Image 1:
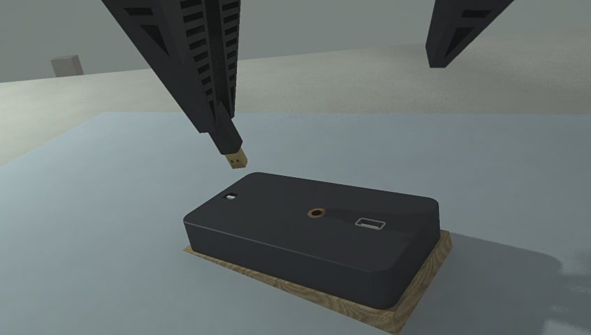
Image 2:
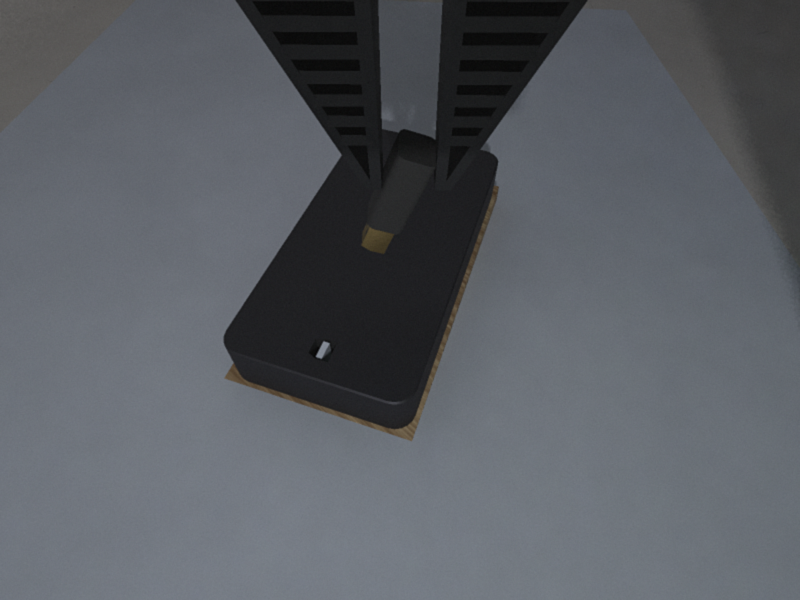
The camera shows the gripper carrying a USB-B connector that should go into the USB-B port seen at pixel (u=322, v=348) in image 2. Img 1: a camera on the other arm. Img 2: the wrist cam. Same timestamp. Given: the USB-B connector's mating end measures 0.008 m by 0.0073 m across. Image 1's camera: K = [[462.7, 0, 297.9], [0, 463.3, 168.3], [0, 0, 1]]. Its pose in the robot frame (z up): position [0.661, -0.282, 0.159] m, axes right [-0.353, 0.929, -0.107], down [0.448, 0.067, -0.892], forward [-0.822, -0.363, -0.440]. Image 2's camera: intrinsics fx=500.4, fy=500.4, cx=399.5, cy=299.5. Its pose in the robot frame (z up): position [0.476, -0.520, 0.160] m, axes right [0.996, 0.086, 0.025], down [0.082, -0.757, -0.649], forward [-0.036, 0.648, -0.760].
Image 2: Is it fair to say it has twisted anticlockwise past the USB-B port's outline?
Yes
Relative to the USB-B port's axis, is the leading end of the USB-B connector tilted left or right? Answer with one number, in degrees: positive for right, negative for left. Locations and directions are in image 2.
-18
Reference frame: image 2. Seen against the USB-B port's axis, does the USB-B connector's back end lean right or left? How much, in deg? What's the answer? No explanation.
18 degrees right
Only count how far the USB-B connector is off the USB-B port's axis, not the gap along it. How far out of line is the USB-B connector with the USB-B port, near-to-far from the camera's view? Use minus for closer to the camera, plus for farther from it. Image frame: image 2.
+18.1 mm
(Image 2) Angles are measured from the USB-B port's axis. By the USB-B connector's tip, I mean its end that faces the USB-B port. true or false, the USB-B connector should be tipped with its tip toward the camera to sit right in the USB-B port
true
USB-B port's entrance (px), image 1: [230, 195]
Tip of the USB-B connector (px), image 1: [241, 163]
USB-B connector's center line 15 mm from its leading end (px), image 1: [229, 143]
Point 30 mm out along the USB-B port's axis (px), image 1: [219, 151]
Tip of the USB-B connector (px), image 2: [373, 241]
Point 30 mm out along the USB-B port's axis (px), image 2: [309, 294]
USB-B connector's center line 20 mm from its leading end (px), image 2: [393, 200]
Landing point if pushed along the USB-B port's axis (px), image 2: [376, 297]
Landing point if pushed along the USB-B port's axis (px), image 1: [252, 209]
